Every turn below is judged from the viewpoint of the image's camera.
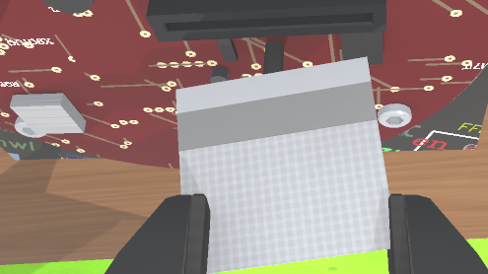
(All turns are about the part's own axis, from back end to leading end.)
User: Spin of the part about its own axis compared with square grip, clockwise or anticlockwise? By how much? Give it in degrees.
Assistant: anticlockwise, 9°
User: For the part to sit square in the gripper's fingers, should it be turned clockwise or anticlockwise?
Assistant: clockwise
